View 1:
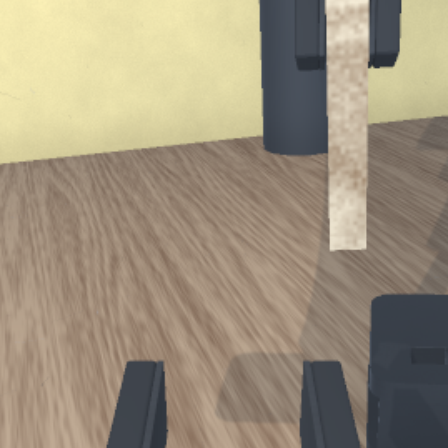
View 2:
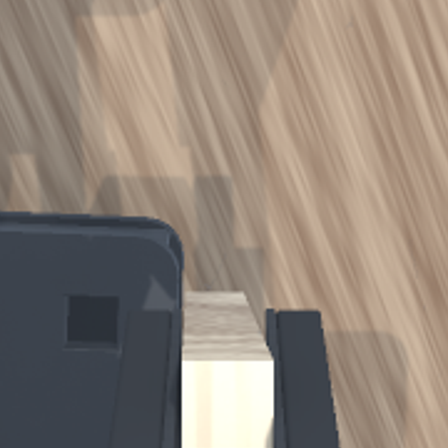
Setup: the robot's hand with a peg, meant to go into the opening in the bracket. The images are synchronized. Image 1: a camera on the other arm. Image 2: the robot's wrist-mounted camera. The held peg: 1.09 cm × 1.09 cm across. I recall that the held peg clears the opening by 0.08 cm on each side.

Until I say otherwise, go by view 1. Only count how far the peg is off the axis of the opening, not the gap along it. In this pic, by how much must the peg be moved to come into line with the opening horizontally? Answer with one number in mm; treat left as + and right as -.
-28.1 mm
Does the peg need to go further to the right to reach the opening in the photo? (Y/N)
Y
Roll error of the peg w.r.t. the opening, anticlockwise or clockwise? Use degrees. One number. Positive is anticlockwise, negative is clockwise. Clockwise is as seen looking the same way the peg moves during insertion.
2
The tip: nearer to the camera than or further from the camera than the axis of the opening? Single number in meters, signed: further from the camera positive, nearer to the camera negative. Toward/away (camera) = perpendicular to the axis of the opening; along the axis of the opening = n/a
-0.0128
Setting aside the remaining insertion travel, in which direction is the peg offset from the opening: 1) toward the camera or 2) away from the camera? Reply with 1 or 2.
1
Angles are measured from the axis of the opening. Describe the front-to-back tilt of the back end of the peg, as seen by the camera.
Leaning toward the camera
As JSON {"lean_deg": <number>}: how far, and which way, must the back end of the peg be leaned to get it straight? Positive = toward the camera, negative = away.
{"lean_deg": -5}
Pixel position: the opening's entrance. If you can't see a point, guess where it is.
(429, 355)
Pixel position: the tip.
(347, 242)
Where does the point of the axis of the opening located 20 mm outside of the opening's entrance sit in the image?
(433, 301)
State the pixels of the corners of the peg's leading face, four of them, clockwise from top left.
(330, 235), (365, 234), (365, 249), (329, 250)
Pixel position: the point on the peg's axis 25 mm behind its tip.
(347, 162)
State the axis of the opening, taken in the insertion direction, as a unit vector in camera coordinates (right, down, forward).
[0.05, 0.87, 0.50]
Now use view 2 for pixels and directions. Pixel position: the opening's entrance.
(90, 323)
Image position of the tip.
(214, 320)
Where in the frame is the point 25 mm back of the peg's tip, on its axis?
(217, 339)
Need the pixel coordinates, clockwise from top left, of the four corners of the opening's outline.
(63, 296), (117, 298), (116, 350), (63, 348)
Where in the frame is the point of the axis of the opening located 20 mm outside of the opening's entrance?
(79, 344)
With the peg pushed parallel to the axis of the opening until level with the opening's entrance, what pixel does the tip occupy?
(216, 278)
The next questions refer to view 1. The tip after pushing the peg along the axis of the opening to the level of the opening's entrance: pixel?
(344, 368)
